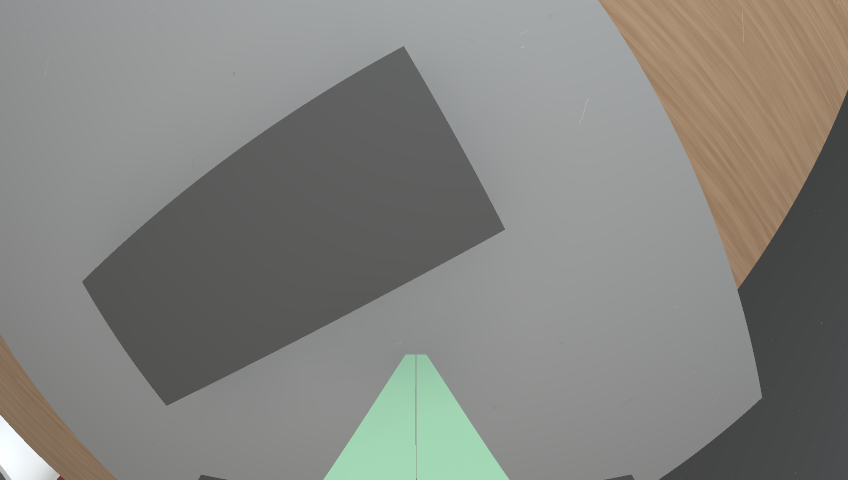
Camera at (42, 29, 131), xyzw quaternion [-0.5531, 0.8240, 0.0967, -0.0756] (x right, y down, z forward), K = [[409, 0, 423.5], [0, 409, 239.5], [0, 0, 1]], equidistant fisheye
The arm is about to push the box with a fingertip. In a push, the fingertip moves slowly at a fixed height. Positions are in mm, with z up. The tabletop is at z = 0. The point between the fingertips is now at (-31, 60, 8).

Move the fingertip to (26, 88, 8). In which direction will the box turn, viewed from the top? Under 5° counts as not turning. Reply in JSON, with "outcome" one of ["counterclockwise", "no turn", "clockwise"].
{"outcome": "no turn"}

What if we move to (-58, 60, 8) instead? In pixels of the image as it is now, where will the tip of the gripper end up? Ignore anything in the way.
(443, 426)

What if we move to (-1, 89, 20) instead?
(292, 345)

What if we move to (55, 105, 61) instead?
(86, 236)

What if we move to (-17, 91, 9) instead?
(319, 371)
